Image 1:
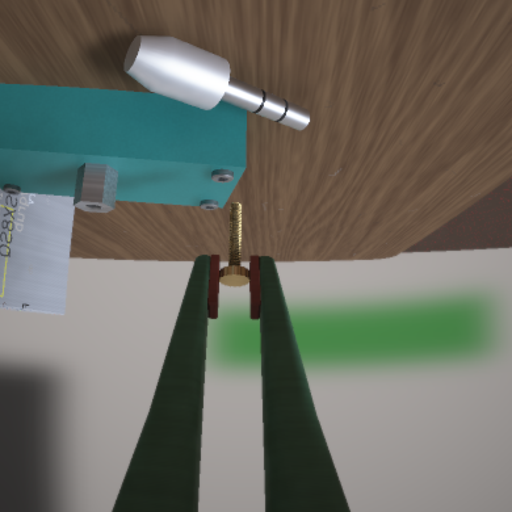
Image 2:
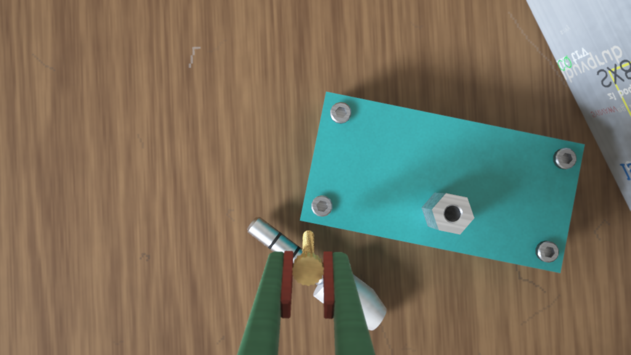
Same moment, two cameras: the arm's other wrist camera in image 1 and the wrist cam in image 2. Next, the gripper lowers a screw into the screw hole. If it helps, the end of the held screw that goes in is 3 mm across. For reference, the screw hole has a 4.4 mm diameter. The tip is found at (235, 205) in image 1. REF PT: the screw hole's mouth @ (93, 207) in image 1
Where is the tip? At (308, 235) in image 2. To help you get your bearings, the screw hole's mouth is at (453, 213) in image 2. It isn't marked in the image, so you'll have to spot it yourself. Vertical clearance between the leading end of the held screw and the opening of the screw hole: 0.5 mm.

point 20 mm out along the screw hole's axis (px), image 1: (86, 279)
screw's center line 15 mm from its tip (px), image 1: (234, 259)
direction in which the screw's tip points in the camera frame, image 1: [0.01, -0.81, 0.59]
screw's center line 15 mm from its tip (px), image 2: (308, 260)
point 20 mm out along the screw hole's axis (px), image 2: (482, 219)
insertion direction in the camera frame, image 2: [-0.01, 0.02, 1.00]
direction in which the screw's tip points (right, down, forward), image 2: [-0.01, -0.26, 0.97]
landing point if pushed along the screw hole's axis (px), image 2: (308, 235)
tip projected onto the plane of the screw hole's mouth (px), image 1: (235, 203)
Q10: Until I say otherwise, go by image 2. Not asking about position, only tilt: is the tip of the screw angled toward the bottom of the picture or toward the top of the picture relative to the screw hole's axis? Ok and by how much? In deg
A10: 16° up
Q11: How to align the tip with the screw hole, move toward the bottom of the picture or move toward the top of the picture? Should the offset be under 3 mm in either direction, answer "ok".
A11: up
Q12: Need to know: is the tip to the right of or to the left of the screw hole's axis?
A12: left
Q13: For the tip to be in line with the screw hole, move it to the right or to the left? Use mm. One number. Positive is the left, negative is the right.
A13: -39.0
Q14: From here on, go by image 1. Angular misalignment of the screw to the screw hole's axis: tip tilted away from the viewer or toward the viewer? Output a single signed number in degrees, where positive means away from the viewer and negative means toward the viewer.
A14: 16
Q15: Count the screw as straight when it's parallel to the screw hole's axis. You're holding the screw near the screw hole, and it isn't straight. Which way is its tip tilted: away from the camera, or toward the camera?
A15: away
